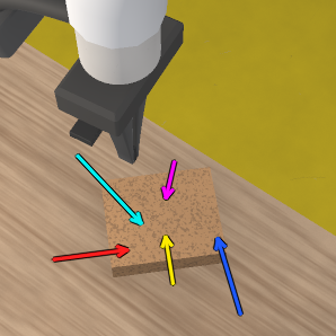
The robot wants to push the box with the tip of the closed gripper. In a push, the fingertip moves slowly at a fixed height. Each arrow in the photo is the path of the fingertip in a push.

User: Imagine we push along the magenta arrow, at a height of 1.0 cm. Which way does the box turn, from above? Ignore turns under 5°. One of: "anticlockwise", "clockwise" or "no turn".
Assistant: no turn
